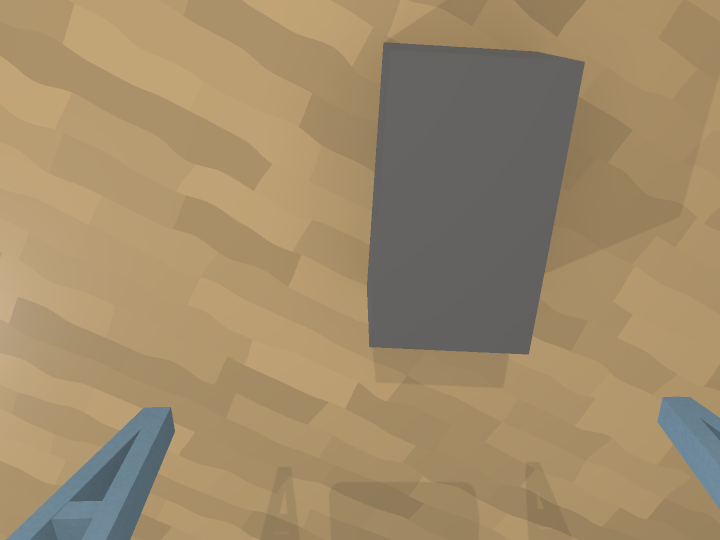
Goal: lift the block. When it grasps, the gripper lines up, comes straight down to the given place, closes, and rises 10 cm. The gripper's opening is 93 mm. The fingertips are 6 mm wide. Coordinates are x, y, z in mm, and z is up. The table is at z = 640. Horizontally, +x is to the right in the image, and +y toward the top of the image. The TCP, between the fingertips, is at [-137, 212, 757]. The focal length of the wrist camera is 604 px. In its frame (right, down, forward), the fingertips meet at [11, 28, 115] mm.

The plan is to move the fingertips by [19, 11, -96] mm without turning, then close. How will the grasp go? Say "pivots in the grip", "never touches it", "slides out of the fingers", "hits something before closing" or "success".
success

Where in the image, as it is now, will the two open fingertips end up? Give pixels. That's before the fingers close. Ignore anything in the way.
[308, 211] and [589, 205]

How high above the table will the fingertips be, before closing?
21 mm

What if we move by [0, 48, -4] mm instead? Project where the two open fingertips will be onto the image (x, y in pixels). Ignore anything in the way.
[145, 169] and [704, 157]

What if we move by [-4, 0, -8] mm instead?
[162, 395] and [621, 386]

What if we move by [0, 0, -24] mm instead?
[202, 353] and [610, 344]

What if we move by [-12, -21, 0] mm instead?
[127, 503] and [582, 494]

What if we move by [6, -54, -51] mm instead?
[261, 462] and [567, 456]

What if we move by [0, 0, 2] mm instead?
[169, 427] and [665, 417]

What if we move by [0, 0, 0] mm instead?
[173, 420] and [659, 411]
